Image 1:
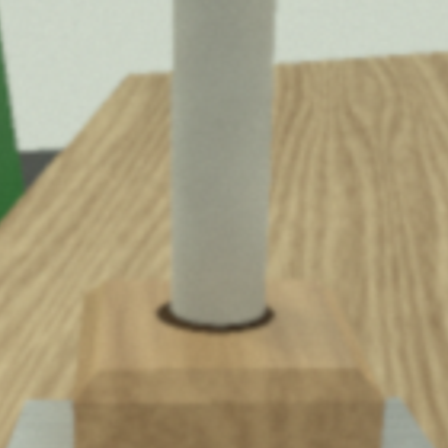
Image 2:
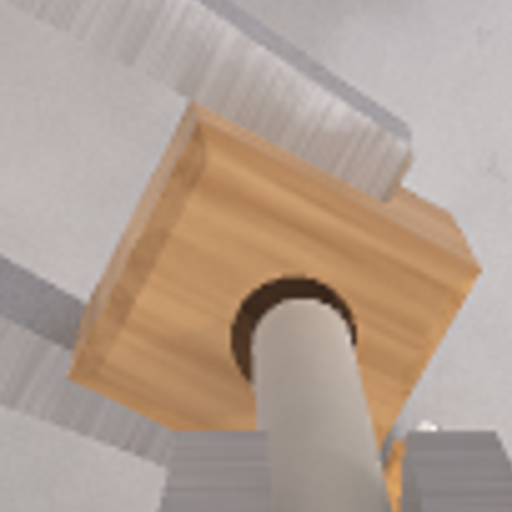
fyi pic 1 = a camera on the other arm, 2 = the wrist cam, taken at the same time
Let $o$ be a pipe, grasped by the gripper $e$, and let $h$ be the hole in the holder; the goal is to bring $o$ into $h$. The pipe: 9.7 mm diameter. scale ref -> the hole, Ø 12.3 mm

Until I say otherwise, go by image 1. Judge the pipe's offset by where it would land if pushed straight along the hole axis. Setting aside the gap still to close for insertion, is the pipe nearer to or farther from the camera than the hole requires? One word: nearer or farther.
farther
